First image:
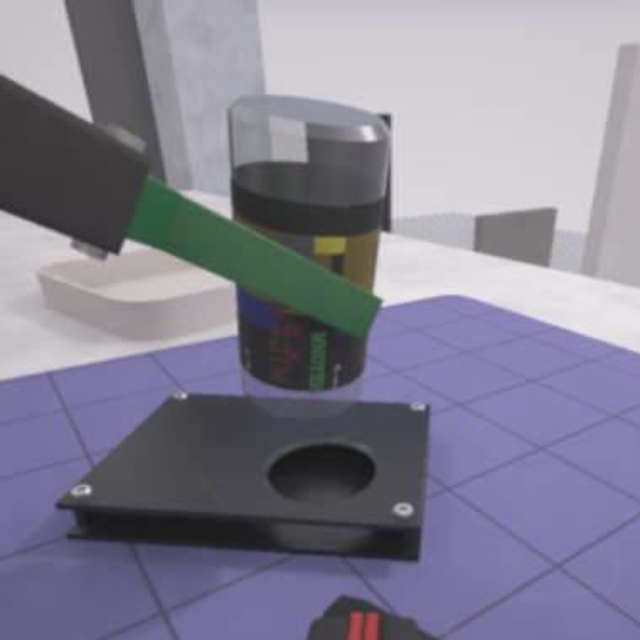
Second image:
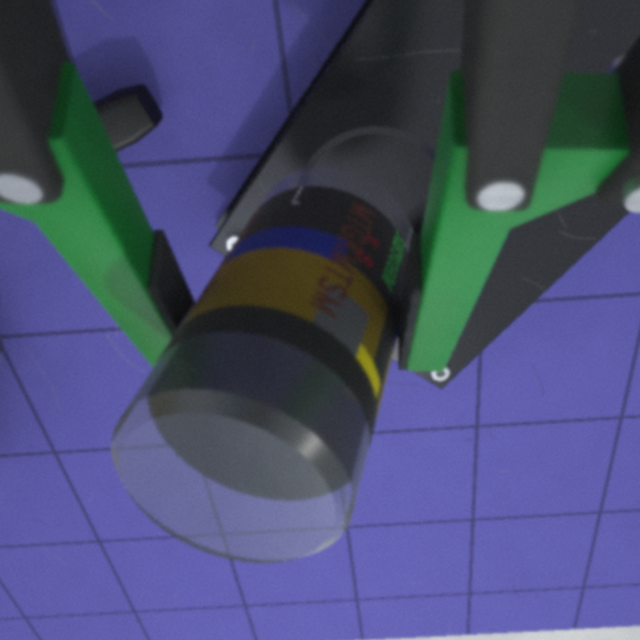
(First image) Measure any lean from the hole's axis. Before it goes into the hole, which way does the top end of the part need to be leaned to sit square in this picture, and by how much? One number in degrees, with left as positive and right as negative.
6°

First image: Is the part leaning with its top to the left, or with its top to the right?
Top to the right

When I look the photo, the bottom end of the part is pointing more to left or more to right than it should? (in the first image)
left

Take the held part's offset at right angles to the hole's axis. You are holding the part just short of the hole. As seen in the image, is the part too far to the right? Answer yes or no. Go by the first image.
No

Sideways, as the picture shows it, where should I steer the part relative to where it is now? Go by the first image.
Further right

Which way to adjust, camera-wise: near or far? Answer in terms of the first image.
Far.

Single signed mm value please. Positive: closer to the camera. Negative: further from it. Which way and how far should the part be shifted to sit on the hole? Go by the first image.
-11.2

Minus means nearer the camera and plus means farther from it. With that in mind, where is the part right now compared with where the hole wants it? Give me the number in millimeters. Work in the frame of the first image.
-11.2 mm

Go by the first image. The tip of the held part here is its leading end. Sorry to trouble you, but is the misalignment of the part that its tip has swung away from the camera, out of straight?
Yes

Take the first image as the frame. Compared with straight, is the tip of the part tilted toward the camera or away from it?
The tip is tilted 10° away from the camera.
